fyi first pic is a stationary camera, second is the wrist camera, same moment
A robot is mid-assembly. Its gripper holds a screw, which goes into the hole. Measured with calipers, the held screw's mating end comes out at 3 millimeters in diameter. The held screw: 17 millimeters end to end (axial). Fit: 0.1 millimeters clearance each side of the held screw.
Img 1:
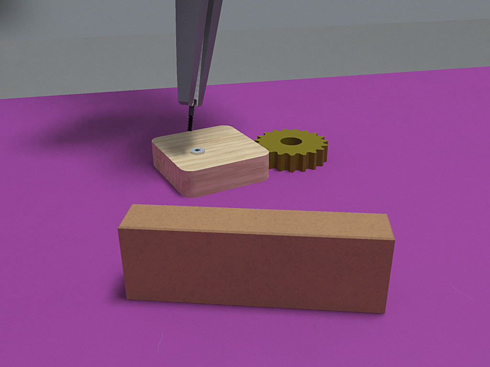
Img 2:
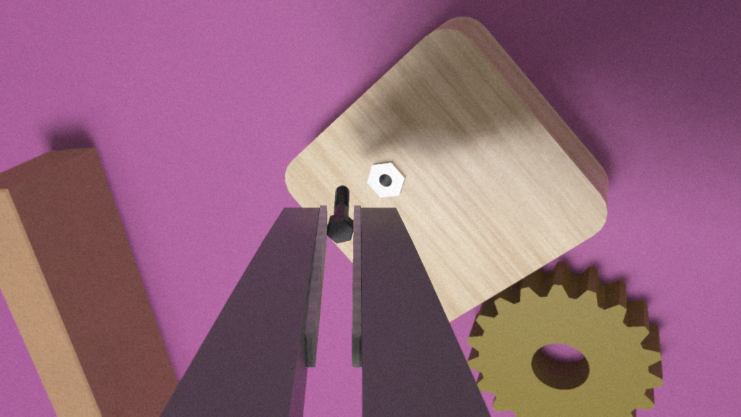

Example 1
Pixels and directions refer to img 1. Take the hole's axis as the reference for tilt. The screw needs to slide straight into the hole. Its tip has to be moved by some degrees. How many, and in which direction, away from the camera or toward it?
19 degrees, away from the camera.

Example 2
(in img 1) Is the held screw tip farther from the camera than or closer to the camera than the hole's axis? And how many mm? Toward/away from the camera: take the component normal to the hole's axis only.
4.0 mm closer

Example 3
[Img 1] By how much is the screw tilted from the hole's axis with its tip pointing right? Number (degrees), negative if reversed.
-8

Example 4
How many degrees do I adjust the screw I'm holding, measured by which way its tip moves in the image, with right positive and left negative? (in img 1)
8°
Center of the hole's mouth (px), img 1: [197, 150]
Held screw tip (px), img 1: [189, 131]
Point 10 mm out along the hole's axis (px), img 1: [196, 133]
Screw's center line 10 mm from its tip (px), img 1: [191, 112]
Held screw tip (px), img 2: [342, 191]
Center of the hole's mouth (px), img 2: [385, 180]
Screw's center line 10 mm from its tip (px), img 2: [341, 213]
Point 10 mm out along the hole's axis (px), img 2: [370, 198]
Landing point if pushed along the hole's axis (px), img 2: [363, 169]
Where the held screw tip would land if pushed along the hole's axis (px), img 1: [190, 153]

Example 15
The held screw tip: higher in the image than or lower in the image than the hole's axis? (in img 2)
Higher

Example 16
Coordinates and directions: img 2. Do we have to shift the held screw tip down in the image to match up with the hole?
Yes

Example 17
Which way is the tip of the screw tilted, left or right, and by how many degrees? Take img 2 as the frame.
Left, 20 degrees

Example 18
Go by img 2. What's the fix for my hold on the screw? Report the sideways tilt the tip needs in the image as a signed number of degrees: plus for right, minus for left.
20°
